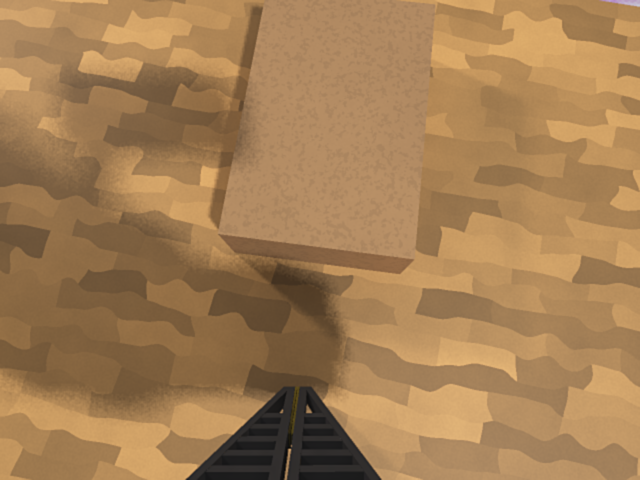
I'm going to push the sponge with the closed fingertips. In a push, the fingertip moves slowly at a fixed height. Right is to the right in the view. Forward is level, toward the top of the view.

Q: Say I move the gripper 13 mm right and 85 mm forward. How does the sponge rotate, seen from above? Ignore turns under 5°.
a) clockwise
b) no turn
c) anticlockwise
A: b
